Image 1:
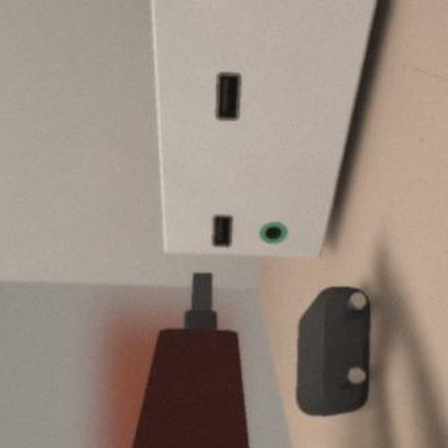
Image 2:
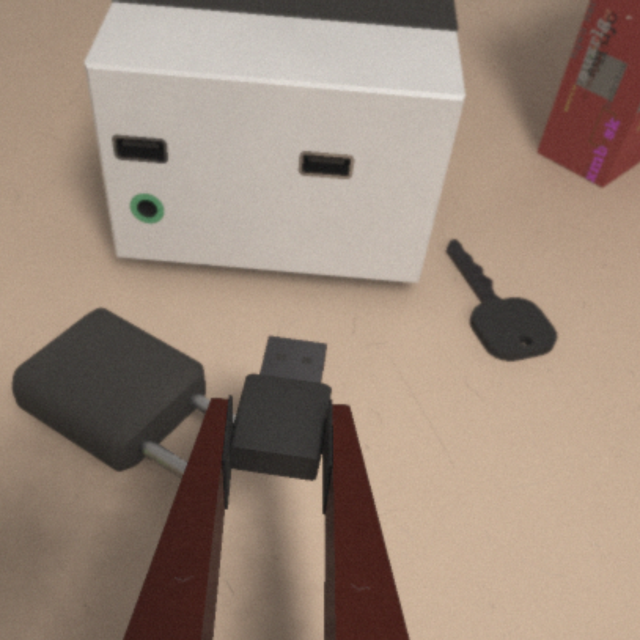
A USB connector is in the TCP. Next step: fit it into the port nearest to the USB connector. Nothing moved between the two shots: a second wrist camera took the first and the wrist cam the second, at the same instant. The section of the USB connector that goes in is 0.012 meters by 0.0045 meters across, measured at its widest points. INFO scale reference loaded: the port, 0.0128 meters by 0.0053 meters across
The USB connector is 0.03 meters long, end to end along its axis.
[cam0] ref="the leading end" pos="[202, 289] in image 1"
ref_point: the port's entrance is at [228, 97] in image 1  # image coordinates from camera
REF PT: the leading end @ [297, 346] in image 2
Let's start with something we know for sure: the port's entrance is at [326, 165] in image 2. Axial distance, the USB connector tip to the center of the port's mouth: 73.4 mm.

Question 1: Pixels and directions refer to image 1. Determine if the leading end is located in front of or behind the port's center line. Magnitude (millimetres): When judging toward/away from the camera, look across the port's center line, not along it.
Behind, 3.5 mm
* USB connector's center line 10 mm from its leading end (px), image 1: [201, 324]
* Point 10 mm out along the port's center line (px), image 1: [227, 117]
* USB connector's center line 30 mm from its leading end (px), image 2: [273, 463]
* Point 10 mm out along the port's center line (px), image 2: [324, 187]
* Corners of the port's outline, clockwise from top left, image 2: [303, 154], [351, 158], [348, 176], [301, 172]
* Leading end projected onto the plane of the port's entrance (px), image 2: [314, 147]
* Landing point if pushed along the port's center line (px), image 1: [211, 108]
